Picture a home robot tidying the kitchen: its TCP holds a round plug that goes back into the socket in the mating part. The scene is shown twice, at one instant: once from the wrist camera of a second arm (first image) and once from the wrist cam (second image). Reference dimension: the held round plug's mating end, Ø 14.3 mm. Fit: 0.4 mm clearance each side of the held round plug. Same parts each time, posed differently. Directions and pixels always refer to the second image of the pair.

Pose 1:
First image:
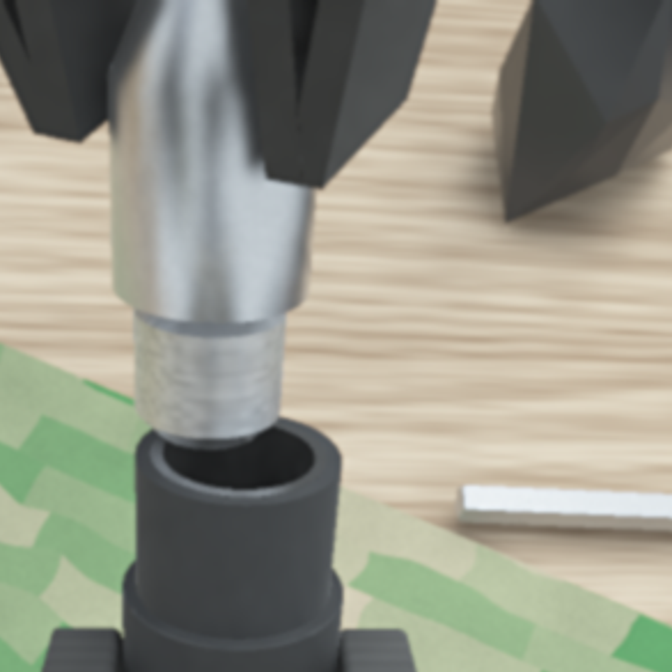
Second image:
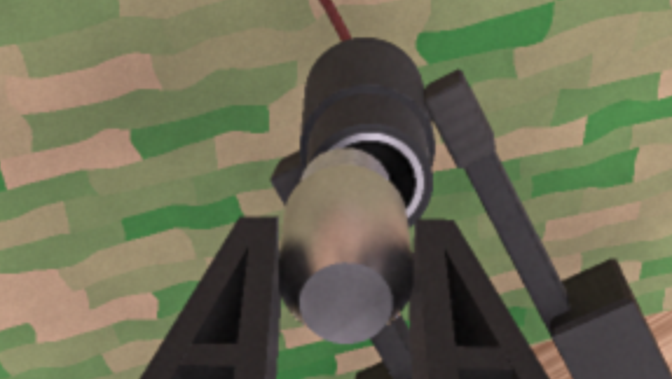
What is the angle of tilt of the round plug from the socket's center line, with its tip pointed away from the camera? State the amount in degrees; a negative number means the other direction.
0
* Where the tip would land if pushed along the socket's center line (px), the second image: (345, 181)
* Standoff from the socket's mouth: 2 mm

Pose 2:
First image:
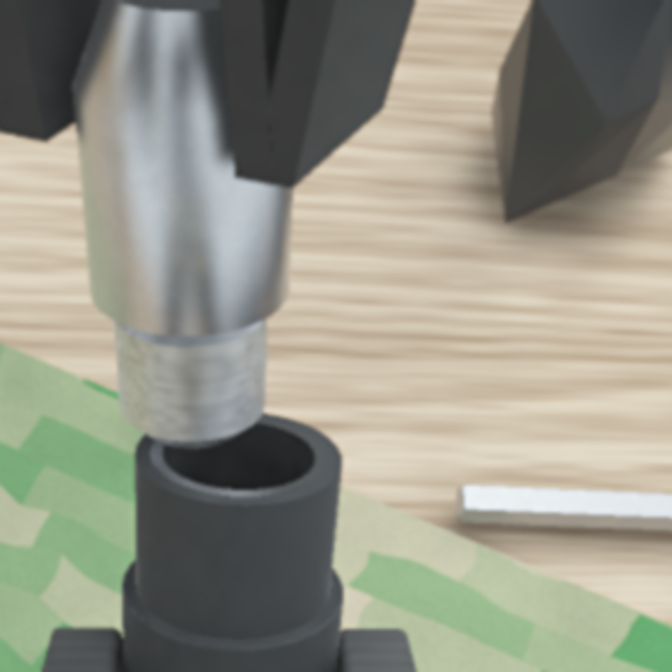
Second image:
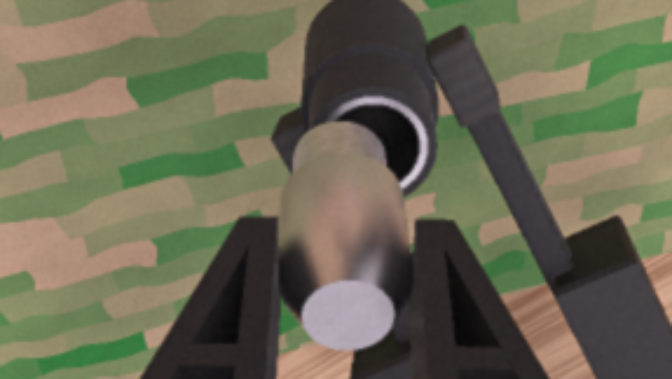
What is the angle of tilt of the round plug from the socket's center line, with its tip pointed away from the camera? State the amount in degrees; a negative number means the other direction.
-7
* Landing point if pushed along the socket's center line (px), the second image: (338, 147)
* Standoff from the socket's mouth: 2 mm
